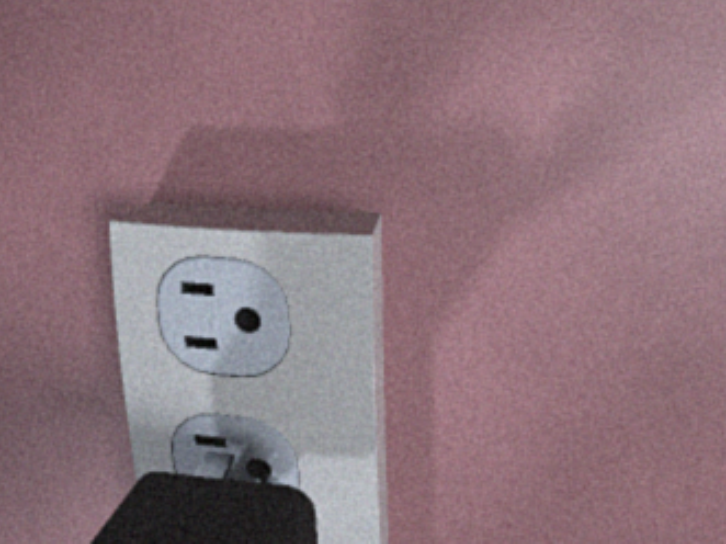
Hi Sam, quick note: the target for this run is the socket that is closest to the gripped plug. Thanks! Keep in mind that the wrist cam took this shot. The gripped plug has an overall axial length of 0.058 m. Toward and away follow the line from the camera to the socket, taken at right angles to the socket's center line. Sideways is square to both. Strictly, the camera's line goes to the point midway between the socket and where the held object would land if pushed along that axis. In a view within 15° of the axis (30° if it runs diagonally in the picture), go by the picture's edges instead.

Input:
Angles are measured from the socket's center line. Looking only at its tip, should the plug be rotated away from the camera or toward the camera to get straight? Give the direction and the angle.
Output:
Toward the camera, 3°
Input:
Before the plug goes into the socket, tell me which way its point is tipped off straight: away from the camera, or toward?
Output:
Away
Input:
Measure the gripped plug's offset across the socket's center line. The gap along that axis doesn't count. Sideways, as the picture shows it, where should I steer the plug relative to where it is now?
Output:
Further left
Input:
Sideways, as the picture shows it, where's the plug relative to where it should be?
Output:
Too far right
